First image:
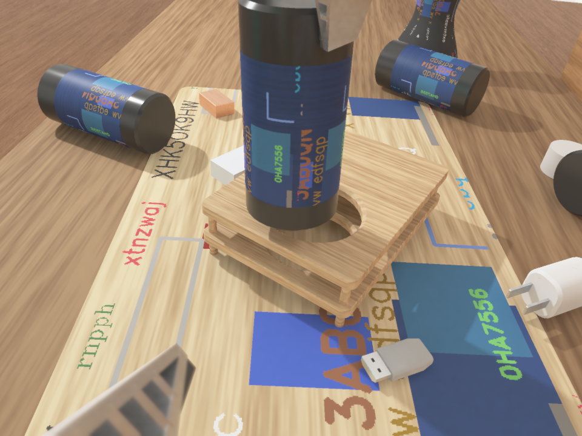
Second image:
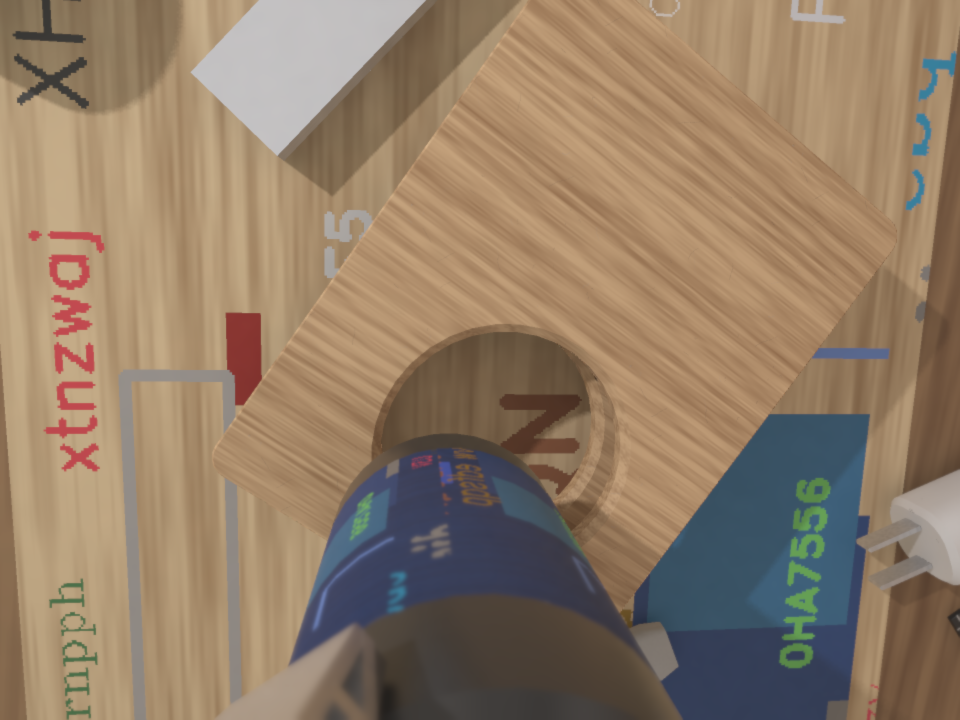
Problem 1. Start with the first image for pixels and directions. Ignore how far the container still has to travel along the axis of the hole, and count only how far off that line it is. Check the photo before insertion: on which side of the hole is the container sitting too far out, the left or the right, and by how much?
The left, 12.8 mm

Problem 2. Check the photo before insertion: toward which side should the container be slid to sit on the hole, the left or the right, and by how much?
The right, 12.8 mm

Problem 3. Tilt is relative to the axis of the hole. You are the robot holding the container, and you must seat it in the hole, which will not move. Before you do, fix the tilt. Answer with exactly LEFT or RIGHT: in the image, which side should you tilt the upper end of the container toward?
RIGHT

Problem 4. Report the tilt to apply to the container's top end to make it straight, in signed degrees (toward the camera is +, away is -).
+2°

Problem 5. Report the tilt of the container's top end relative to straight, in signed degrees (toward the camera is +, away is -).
-2°

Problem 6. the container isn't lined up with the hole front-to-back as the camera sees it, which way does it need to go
back, away from the camera

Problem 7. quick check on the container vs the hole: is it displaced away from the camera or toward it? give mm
toward the camera, 16.8 mm

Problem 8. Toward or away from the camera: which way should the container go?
Away from the camera
